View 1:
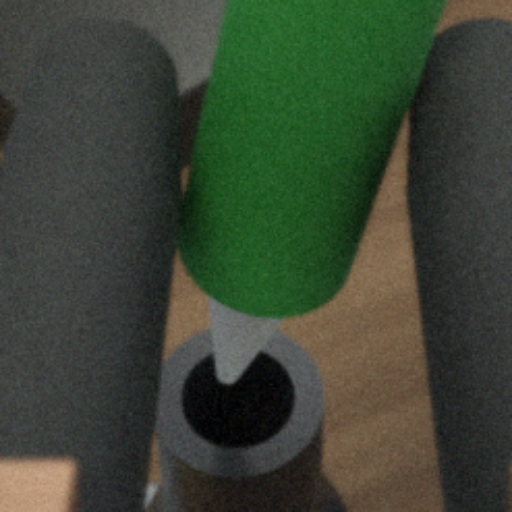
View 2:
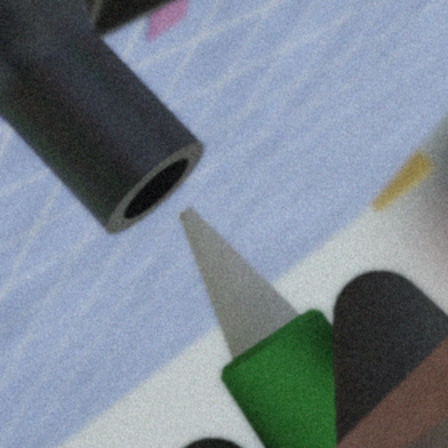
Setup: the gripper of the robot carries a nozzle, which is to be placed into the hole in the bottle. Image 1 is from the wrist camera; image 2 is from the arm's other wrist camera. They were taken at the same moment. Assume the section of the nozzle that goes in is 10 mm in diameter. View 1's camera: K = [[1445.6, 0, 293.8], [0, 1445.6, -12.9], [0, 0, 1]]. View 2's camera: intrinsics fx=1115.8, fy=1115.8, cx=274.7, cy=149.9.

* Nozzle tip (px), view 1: (227, 374)
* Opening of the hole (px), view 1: (238, 396)
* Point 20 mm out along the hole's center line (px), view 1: (231, 270)
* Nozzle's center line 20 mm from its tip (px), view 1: (266, 237)
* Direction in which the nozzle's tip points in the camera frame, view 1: [-0.19, 0.73, 0.65]
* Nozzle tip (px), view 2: (184, 210)
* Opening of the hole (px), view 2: (156, 189)
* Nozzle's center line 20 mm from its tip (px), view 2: (274, 349)
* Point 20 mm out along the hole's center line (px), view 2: (266, 306)
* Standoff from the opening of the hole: 4.6 mm
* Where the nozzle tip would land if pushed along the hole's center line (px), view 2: (159, 184)
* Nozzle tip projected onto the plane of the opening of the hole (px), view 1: (228, 400)
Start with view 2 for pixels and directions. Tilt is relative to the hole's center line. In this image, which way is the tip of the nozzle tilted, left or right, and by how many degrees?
Right, 10 degrees
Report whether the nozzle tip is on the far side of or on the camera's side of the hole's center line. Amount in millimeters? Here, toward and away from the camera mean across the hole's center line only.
0.6 mm to the camera's side
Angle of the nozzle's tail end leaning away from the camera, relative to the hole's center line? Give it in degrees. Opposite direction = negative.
5
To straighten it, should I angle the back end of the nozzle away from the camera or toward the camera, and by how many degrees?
Toward the camera, 5 degrees
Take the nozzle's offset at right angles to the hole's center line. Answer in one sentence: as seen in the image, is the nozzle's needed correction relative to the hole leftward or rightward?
Its needed correction is leftward.
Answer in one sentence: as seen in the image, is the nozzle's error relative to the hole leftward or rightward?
Its error is rightward.
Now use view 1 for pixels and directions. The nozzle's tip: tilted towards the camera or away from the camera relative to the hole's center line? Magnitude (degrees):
1° towards
